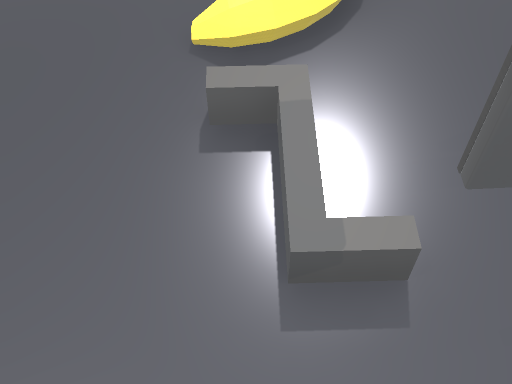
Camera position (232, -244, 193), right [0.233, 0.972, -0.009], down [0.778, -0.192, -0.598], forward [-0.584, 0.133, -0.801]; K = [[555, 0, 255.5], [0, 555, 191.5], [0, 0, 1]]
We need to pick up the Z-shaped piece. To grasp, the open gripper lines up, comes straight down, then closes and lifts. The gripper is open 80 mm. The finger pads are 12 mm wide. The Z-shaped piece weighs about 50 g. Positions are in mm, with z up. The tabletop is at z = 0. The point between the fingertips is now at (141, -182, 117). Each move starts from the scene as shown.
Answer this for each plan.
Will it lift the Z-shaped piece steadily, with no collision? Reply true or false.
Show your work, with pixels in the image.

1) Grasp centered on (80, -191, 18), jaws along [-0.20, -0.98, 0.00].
Open fingertips: (202, 141) and (389, 136)
Their height above the table: 18 mm
Way in: clear.
The fingers overlap it by 6 mm from their tips.
Width at the pads: 13 mm
Once gripped, the pads press on it head-on.
Weight: about 50 g
Center of mass: (298, 164), 9 mm horizontally from the middle of where it's gripped
The pads can hold that.
Answer: true

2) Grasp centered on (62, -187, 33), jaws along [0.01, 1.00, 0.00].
Open fingertips: (202, 97) and (385, 66)
Their height above the table: 33 mm
Way in: clear.
Between the pads: nothing. They close 9 mm short of it.
Answer: false
